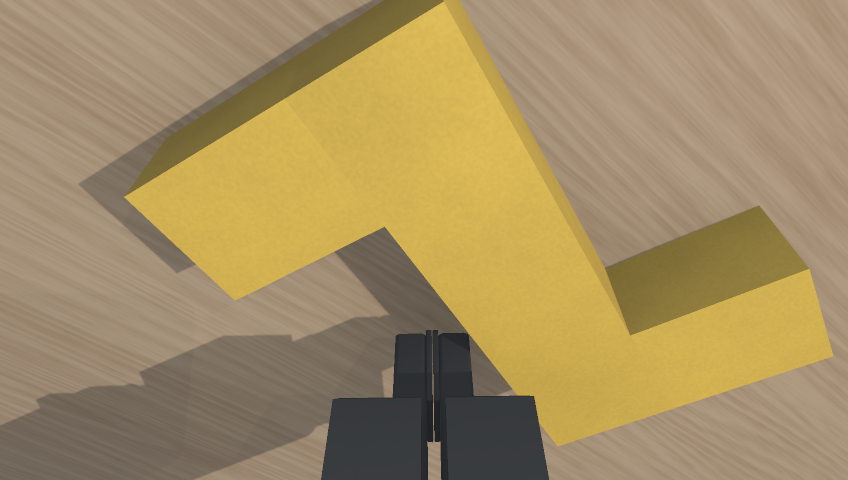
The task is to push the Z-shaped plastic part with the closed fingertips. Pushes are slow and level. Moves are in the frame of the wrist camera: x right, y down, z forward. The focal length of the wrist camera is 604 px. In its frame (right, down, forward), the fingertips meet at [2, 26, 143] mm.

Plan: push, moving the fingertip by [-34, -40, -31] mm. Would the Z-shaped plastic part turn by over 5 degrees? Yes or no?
Yes

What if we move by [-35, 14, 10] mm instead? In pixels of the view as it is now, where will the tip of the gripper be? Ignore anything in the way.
[293, 397]

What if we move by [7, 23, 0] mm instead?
[463, 447]

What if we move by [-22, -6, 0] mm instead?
[341, 328]
